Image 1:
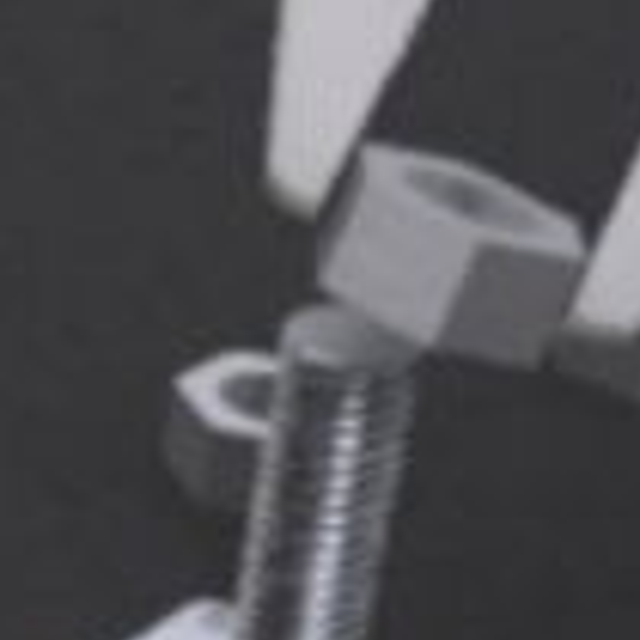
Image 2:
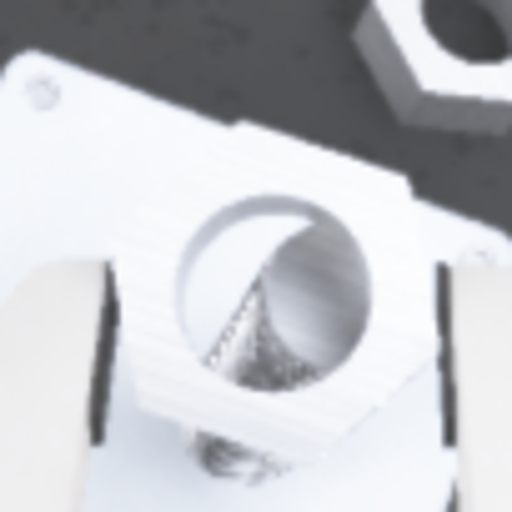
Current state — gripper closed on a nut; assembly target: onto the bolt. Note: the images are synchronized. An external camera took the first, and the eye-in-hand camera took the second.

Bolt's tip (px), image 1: (353, 334)
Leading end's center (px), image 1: (423, 307)
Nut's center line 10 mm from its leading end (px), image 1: (459, 229)
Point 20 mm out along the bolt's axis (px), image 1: (382, 175)
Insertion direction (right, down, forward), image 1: [-0.06, 0.88, 0.48]
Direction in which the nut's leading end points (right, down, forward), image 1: [-0.32, 0.87, 0.38]
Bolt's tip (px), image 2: (341, 297)
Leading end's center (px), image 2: (277, 307)
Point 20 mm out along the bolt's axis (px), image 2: (391, 233)
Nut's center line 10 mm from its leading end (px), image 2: (274, 296)
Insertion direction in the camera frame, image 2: [-0.28, 0.39, 0.88]
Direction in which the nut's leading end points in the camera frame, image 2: [-0.08, 0.23, 0.97]
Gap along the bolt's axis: 4.1 mm
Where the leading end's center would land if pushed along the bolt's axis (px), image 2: (270, 318)
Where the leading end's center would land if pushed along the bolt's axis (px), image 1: (416, 339)

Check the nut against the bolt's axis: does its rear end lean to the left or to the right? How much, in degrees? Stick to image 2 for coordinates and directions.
Left, 11°

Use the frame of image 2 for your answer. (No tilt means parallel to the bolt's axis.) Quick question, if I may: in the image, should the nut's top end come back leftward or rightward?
It should come back 11° rightward.

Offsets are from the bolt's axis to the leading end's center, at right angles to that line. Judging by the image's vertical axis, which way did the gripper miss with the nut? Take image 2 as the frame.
Down

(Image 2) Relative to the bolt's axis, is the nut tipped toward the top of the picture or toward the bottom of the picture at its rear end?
Down

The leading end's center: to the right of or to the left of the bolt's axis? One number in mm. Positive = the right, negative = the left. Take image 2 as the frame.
-6.7

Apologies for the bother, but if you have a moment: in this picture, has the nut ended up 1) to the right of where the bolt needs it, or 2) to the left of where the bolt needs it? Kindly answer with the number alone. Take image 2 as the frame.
2

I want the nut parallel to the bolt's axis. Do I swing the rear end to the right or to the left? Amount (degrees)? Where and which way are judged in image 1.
Left, 13°

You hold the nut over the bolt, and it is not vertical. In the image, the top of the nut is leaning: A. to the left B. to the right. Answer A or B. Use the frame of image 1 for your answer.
B
